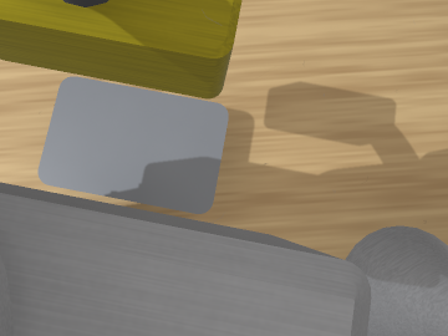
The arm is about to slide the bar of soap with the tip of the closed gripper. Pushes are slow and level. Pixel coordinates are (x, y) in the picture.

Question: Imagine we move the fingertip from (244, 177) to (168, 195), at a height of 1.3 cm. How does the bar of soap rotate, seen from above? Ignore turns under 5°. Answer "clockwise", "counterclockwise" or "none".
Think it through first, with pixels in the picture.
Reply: In the picture, it goes mostly left.
The center of mass is at (138, 147).
The push's line passes below the center of mass.
Pushing left, below the center of mass, turns it clockwise.
Answer: clockwise
